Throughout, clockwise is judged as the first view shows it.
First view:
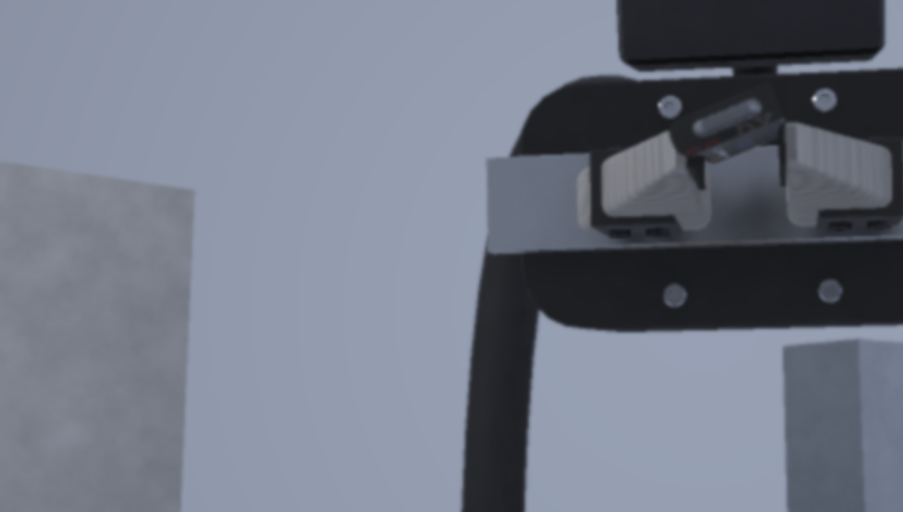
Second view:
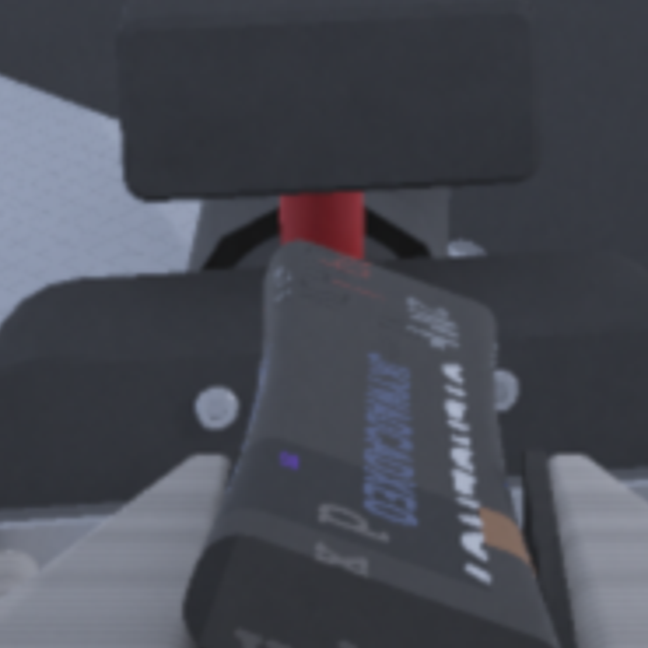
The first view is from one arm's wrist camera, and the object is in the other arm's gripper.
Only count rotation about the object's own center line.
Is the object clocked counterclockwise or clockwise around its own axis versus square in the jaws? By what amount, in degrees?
Counterclockwise, 20°

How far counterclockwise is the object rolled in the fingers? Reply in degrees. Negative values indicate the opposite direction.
+20
